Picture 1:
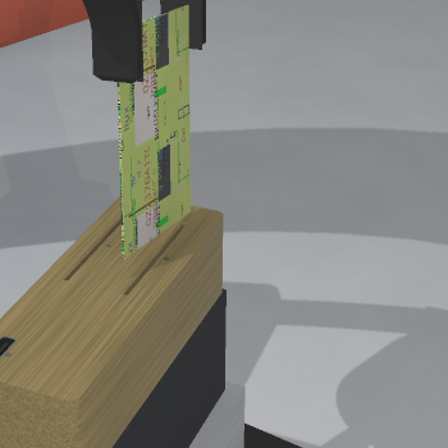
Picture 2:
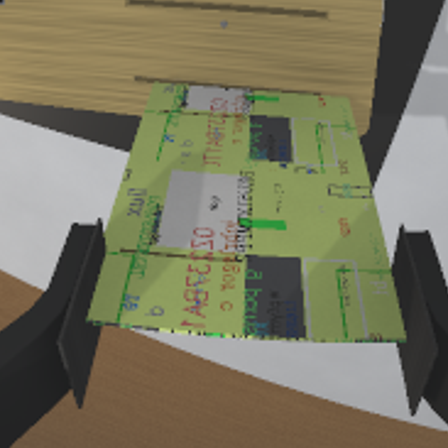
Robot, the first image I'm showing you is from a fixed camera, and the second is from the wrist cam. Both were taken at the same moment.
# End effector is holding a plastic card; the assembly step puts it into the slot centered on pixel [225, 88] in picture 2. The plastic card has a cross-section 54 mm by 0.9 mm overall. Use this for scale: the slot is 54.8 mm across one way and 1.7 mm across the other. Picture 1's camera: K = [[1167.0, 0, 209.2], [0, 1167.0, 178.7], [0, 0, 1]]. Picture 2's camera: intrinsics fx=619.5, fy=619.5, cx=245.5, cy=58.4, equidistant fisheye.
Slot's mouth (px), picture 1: (156, 256)
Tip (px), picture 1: (158, 234)
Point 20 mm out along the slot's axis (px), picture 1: (155, 211)
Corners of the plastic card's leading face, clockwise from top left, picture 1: (124, 257), (187, 213), (189, 213), (126, 258)
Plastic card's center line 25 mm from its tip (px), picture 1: (157, 174)
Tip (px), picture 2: (251, 91)
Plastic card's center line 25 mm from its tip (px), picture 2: (250, 139)
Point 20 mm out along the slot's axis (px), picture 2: (210, 127)
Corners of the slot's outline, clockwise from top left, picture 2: (136, 78), (318, 94), (318, 99), (136, 82)
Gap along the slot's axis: 4.6 mm
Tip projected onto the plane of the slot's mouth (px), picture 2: (253, 82)
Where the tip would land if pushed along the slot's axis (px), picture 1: (158, 244)
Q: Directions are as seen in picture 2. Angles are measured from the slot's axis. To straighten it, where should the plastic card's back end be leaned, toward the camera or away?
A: It should be leaned away from the camera.
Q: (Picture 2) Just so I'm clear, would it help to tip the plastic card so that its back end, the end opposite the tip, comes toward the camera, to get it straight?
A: No
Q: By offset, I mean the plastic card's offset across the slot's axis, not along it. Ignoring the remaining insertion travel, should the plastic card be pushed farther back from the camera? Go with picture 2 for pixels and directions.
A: Yes.
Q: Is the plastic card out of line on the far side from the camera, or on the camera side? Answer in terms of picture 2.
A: On the camera side, 5.0 mm.
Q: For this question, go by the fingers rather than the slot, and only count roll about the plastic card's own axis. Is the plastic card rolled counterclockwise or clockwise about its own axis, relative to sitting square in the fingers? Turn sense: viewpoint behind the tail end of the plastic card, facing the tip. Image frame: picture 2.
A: Clockwise
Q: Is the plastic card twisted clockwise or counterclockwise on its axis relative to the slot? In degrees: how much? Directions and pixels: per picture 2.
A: 3.9° clockwise
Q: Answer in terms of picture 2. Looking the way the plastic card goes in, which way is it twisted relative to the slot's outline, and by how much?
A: Clockwise, 3.9°
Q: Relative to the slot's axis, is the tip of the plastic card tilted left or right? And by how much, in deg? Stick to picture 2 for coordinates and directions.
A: 6.8° left
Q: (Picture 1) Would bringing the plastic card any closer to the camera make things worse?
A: No
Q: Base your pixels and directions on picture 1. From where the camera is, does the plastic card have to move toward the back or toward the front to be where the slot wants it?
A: front
